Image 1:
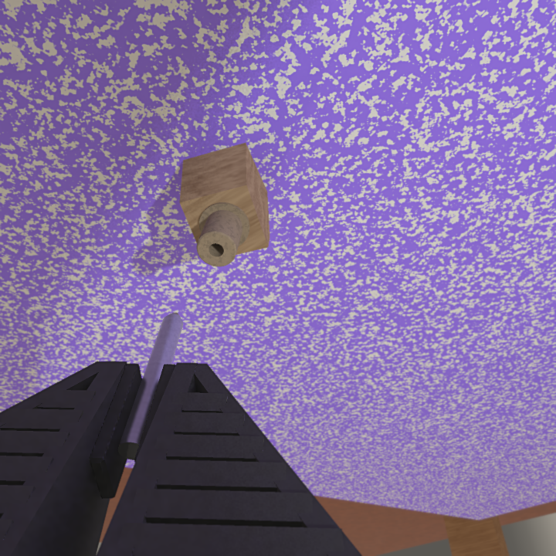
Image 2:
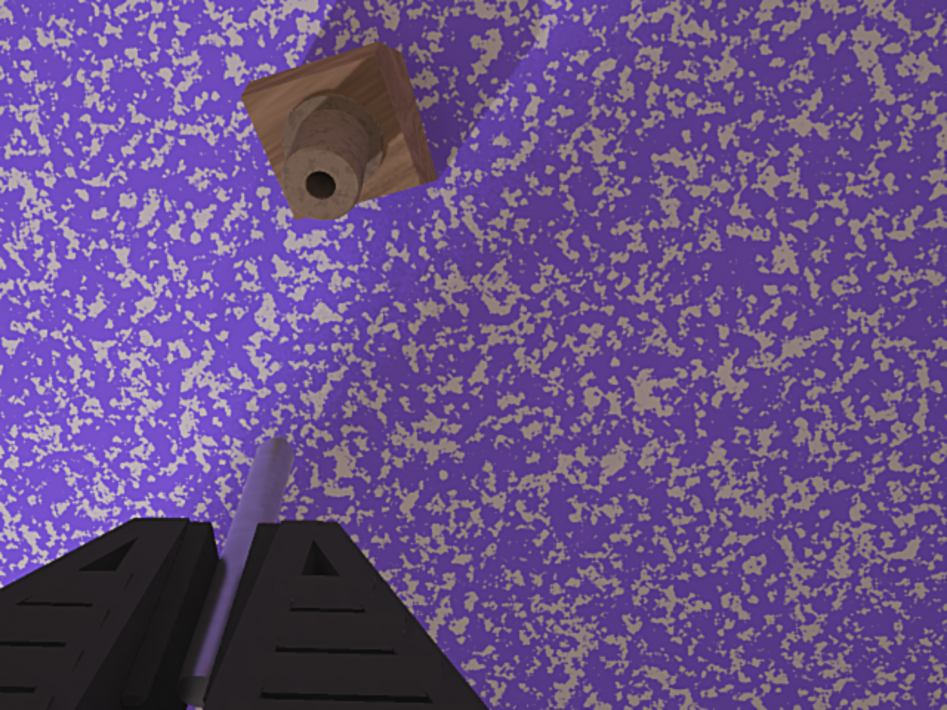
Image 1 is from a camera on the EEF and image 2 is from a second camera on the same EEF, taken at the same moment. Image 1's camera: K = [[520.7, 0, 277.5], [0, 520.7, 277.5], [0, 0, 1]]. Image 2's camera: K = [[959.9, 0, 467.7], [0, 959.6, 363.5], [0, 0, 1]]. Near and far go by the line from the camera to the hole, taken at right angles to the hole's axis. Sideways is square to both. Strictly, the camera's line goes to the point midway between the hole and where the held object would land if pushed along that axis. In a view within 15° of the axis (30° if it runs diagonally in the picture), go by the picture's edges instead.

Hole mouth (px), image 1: (216, 250)
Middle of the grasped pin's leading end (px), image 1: (175, 315)
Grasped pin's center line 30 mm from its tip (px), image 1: (135, 439)
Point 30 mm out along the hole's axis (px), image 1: (194, 313)
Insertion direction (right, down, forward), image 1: [0.06, -0.53, 0.85]
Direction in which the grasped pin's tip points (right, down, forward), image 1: [0.03, -0.55, 0.83]
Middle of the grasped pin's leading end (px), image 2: (279, 440)
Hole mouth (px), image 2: (320, 185)
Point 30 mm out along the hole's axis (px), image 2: (287, 296)
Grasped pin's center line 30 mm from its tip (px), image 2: (207, 670)
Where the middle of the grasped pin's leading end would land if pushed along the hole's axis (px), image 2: (328, 246)
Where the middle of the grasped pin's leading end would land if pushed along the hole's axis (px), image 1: (213, 218)
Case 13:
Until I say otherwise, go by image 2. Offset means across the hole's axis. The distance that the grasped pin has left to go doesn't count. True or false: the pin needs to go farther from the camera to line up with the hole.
False
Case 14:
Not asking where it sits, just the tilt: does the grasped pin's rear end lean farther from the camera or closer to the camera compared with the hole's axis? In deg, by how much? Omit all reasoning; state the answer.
Closer, 1°
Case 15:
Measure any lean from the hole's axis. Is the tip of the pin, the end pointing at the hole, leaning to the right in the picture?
Yes
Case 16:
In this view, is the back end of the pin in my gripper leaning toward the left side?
Yes
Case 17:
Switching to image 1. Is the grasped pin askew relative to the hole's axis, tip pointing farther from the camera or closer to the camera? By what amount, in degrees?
Closer, 1°
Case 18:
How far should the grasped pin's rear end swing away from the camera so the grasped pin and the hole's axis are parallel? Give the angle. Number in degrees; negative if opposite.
-1
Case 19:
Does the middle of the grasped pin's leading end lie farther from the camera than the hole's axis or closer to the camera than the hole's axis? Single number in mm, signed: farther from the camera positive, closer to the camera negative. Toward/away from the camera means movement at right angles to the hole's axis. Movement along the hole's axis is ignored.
-9
